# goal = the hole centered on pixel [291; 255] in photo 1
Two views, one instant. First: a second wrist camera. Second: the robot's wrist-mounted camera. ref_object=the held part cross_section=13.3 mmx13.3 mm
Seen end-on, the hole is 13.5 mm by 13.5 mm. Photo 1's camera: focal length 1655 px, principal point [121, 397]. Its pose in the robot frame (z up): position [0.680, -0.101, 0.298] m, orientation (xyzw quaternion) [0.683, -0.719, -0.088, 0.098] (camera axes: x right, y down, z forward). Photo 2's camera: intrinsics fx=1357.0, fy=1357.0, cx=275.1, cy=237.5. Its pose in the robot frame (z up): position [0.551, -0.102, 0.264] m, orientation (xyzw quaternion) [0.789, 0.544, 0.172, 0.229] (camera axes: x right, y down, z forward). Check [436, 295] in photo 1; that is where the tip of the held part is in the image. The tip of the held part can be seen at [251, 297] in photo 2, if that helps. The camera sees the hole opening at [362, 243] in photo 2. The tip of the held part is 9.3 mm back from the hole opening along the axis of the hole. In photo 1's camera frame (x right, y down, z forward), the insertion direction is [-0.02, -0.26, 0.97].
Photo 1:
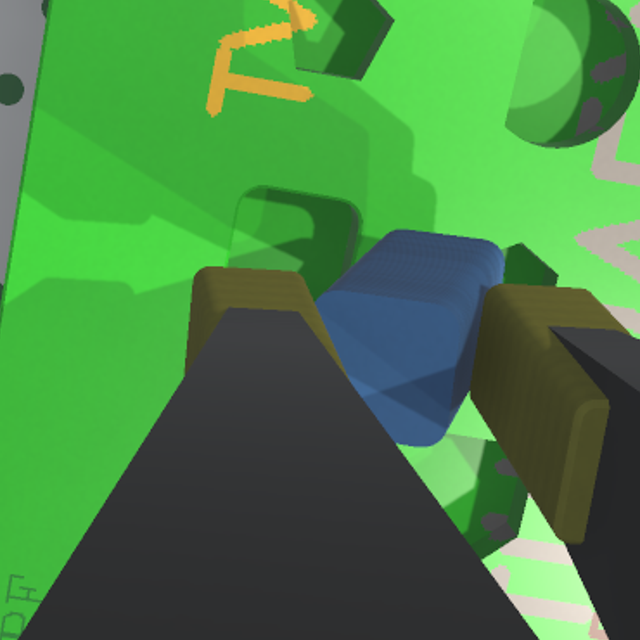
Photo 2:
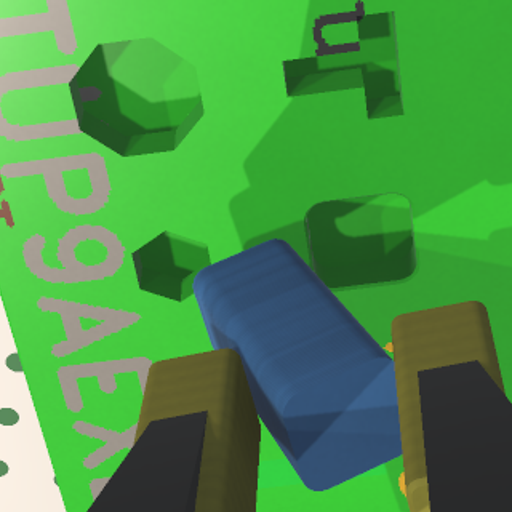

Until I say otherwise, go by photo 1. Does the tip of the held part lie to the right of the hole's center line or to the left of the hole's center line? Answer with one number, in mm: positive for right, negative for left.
+14.3
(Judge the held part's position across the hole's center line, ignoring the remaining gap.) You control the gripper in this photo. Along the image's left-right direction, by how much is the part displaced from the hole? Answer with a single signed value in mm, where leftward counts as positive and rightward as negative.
-14.3 mm
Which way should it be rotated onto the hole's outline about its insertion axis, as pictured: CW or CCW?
CW
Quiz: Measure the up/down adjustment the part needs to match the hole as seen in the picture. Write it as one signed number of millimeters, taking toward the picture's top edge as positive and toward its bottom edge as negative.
+2.7 mm
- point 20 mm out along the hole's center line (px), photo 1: [315, 290]
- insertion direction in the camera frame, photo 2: [-0.02, -0.55, 0.84]
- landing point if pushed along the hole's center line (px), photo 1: [419, 278]
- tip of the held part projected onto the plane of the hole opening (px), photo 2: [251, 255]
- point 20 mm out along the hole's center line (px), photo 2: [375, 337]
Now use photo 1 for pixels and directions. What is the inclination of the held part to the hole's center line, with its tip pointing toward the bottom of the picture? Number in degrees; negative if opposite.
-1
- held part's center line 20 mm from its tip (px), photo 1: [401, 340]
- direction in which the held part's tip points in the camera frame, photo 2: [-0.35, -0.40, 0.85]
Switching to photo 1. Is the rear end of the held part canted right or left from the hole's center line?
left
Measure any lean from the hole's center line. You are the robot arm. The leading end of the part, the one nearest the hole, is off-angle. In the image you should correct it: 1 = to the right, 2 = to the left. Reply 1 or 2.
2
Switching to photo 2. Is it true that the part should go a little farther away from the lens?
No
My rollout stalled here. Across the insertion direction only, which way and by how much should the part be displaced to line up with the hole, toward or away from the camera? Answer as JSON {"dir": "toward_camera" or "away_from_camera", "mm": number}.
{"dir": "toward_camera", "mm": 0.7}
